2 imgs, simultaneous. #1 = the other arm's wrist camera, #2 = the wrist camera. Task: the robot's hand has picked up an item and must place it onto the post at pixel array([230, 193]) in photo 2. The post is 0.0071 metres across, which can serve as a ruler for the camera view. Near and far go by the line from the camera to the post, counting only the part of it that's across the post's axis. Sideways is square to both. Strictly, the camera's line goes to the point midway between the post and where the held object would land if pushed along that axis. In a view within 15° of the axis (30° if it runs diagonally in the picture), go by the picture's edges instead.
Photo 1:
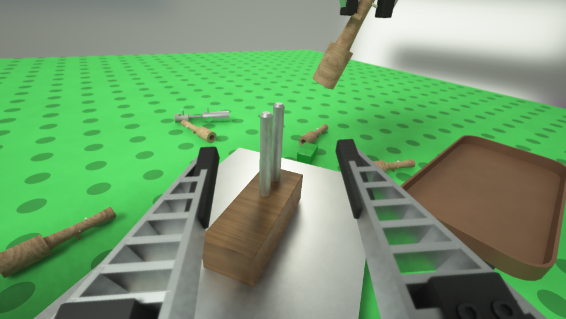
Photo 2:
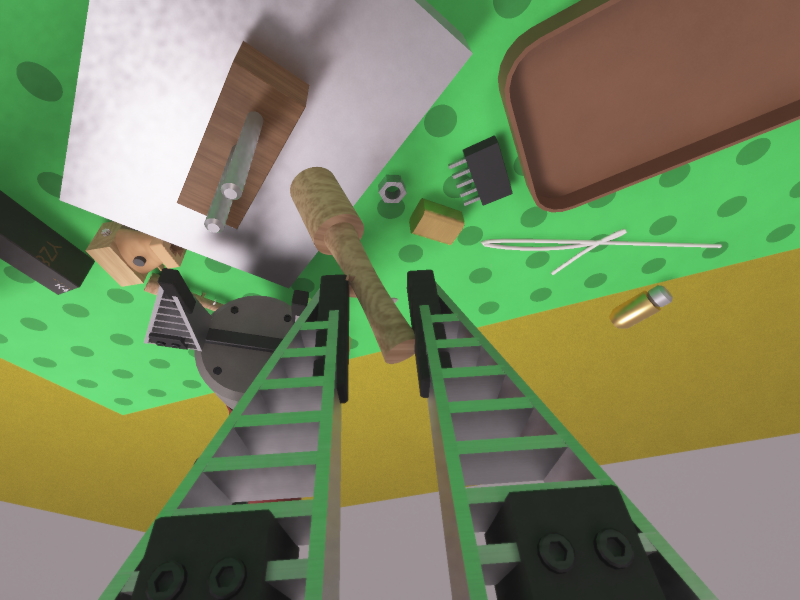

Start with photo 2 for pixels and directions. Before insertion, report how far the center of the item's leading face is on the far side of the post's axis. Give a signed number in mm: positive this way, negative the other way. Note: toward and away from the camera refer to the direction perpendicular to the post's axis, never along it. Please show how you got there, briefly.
Photo 2: leading end at [313, 187], post at [230, 193]
Photo 1: leading end at [322, 83], post at [279, 103]
Let g be the gap along the axis, d the offset away from photo 2's camera, and s the offset to the right in photo 2
s ≈ 25.3 mm
In photo 2 it looks -11.5 mm out along the axis: 0.62 g + 0.78 d - 0.1 s = -11.5
In photo 1 it looks 14.0 mm out along the axis: 0.95 g - 0.31 d - 0.04 s = 14.0
Solving: g = 9.6 mm, d = -19.1 mm
Answer: -19.1
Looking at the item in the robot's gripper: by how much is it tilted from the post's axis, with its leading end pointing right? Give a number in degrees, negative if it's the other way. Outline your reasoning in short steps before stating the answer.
Leading end at [313, 187]
50 mm back along its center line: [375, 301]
If it were straight, that would be at [300, 306]
The difference has a component of 71.6 px right
At about 3.89 px/mm, that's 71.6 / 3.89 = 18.4 mm
Its rear end leans asin(18.4 / 50) = 22° that way, so its leading end points left
Answer: -22
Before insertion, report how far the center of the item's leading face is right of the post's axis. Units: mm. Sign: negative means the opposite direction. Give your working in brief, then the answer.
Leading end at [313, 187], post at [230, 193]
Gap along the axis ≈ 9.6 mm
Pushed straight on, it lands at [315, 171]
Its miss has a component of 77.6 px right
Scale that way ≈ 3.06 px/mm
Offset = 77.6 / 3.06 = 25.4 mm
Answer: 25.4
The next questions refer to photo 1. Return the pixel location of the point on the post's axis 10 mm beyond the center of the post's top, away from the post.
[279, 87]
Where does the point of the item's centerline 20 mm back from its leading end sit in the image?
[338, 53]
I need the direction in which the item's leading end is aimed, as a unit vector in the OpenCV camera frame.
[-0.43, 0.79, 0.44]
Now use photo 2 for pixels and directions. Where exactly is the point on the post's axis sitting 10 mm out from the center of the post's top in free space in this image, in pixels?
[224, 211]
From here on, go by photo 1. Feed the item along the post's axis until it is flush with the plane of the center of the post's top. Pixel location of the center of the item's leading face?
[320, 98]
